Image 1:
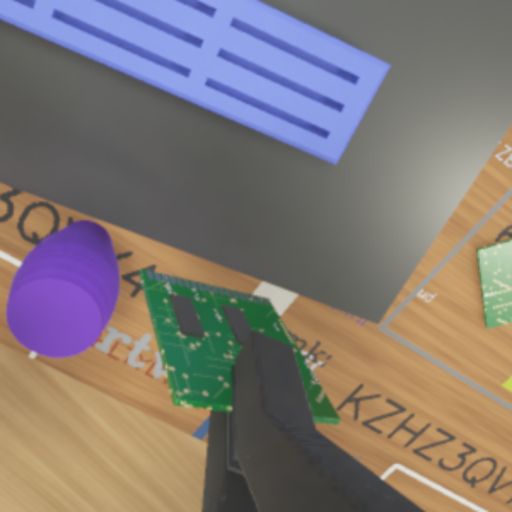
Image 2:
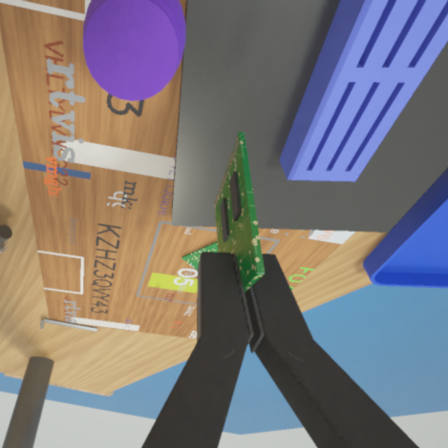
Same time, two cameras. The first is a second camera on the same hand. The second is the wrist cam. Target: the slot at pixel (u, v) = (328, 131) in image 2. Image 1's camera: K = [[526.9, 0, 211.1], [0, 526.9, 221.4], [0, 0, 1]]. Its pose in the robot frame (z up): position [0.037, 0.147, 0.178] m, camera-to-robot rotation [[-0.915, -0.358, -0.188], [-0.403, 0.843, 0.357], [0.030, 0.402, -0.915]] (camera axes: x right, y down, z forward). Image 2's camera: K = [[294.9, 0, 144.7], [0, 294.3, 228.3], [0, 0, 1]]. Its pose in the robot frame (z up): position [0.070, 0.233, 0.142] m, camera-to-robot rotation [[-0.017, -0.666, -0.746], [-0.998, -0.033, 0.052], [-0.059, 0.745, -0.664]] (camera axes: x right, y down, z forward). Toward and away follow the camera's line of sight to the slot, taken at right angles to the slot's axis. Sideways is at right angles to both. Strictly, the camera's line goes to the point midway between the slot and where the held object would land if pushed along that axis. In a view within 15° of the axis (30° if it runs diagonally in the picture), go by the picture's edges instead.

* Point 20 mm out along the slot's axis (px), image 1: (279, 125)
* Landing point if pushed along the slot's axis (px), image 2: (217, 128)
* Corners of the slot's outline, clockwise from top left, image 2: (348, 82), (355, 82), (311, 170), (306, 170)
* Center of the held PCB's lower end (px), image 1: (207, 286)
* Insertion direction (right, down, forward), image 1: [-0.03, -0.40, 0.91]
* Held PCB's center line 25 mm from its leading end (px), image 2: (233, 238)
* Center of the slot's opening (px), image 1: (268, 109)
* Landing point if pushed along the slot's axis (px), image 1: (205, 238)
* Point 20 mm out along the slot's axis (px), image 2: (347, 161)
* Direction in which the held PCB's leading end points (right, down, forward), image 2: [0.05, -0.89, 0.46]
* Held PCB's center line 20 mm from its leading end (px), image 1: (229, 336)
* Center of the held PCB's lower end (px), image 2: (226, 172)
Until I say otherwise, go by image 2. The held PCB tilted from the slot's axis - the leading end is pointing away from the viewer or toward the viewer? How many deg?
Toward, 12°
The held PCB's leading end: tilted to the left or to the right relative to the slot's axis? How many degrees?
Right, 8°
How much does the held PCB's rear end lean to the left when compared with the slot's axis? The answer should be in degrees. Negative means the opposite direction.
8
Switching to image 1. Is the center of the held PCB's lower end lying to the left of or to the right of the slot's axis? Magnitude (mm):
Left, 26.6 mm
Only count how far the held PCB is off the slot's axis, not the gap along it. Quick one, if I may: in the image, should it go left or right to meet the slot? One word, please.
right
